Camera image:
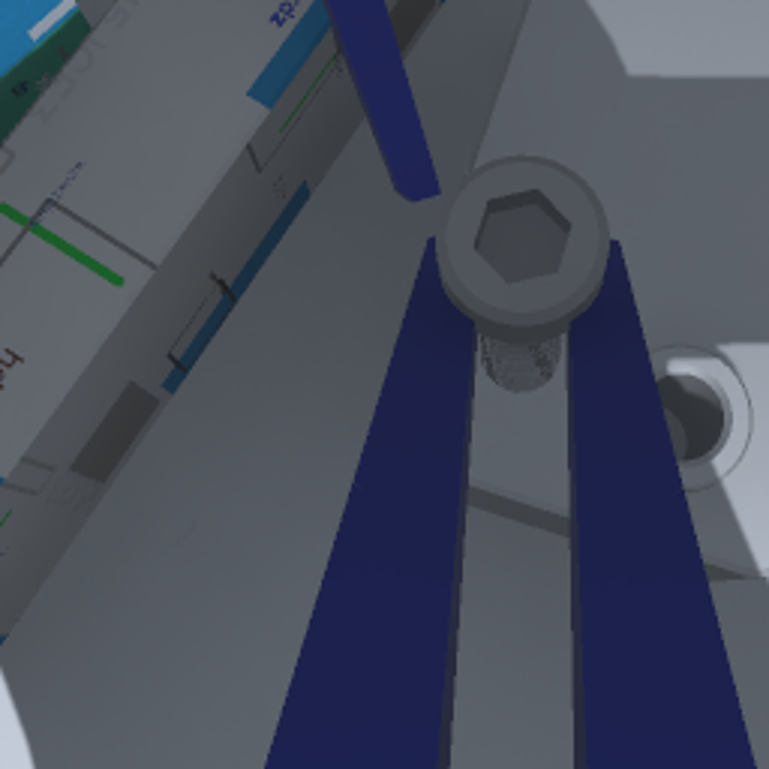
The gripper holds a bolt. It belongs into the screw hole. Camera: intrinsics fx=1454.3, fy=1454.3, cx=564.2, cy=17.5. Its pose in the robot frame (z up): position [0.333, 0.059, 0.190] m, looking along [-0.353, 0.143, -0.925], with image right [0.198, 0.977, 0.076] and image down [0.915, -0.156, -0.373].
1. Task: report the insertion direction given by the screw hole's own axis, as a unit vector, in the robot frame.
[0.00, 0.00, -1.00]
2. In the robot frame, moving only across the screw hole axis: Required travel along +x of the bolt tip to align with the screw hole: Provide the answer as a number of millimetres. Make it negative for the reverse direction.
8.2
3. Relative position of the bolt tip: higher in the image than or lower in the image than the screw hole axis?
Higher
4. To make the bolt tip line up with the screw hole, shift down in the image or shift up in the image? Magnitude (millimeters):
4.8 mm down
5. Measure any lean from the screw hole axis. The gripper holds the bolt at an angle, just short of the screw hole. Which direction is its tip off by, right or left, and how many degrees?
Right, 3 degrees
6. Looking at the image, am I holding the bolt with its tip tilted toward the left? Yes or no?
No
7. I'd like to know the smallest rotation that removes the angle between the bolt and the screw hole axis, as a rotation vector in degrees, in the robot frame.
[-2, 2, 0]
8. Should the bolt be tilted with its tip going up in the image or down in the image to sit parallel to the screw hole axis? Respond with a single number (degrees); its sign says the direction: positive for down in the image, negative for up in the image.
-1
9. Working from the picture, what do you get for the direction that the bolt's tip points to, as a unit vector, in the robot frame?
[0.03, 0.04, -1.00]
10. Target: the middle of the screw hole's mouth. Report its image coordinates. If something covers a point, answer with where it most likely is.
(683, 415)
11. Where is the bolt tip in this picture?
(520, 353)
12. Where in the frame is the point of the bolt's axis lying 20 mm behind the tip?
(521, 311)
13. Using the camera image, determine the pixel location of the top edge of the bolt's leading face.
(520, 315)
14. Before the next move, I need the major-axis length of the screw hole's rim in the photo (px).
89
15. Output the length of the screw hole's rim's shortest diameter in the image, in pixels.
83
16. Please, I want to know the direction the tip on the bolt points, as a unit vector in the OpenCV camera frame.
[-0.03, 0.39, 0.92]
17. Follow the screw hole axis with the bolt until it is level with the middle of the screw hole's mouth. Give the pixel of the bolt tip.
(516, 367)
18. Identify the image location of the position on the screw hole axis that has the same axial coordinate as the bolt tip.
(697, 404)
